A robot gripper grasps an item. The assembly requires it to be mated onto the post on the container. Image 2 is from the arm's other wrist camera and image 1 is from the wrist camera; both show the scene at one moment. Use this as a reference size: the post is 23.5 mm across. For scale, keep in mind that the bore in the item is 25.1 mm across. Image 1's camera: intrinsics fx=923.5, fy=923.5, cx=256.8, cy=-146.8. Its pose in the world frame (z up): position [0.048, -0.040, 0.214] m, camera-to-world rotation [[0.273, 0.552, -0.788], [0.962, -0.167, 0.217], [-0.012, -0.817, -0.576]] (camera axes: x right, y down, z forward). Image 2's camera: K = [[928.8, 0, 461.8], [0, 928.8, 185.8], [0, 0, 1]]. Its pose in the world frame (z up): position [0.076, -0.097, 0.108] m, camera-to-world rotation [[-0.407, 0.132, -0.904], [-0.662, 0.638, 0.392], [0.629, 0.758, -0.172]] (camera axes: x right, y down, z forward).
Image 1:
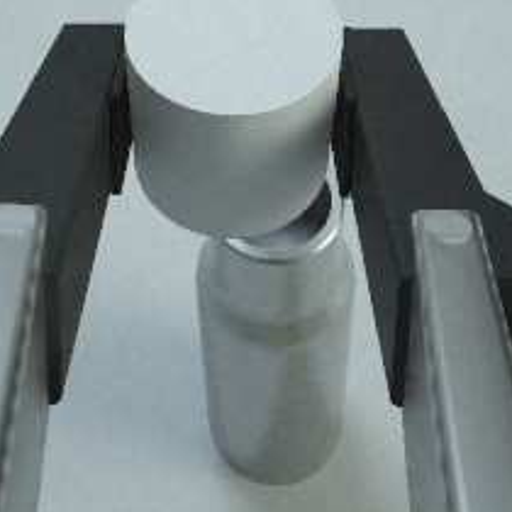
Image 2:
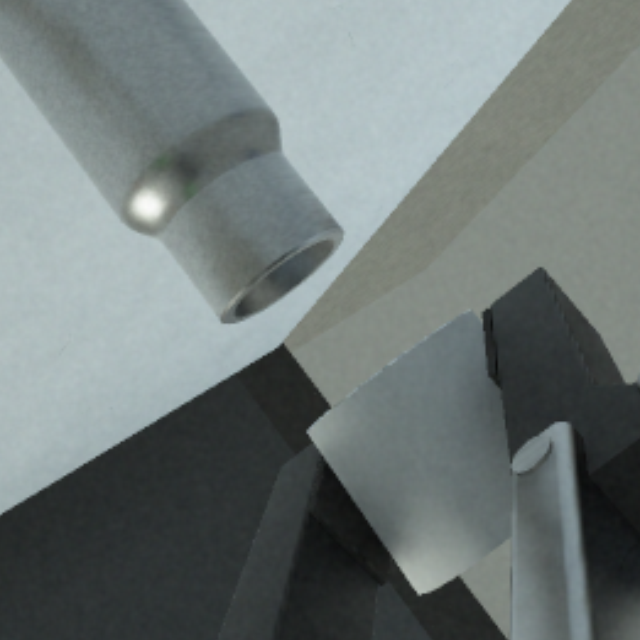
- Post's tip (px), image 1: (275, 198)
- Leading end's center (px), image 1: (231, 151)
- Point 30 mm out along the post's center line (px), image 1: (275, 78)
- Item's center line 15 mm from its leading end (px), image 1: (233, 83)
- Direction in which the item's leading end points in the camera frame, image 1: [-0.03, 0.82, 0.58]
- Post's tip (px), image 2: (285, 278)
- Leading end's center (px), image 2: (390, 369)
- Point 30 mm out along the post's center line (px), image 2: (404, 432)
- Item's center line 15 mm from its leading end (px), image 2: (452, 456)
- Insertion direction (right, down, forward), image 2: [-0.63, -0.76, 0.17]
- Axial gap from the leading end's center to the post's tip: 22.0 mm
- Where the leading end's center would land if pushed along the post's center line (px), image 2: (299, 252)
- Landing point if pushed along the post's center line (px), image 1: (235, 235)

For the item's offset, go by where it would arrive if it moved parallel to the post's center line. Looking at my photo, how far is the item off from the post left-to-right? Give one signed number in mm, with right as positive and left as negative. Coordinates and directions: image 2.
+4.0 mm

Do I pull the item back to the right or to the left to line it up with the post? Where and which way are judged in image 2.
left

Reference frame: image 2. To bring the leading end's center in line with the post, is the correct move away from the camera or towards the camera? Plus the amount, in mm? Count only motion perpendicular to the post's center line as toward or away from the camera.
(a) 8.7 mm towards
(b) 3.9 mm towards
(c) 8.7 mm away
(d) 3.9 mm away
c

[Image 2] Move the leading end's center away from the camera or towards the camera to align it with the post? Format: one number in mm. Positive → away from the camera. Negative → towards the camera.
8.7

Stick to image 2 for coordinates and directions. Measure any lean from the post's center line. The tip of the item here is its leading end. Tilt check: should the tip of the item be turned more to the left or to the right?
left

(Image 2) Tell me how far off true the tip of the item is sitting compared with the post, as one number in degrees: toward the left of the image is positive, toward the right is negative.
-2°

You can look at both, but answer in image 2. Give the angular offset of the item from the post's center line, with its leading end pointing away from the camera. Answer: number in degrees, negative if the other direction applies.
-1

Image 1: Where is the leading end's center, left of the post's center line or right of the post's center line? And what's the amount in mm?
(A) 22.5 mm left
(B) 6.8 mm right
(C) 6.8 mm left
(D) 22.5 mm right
C
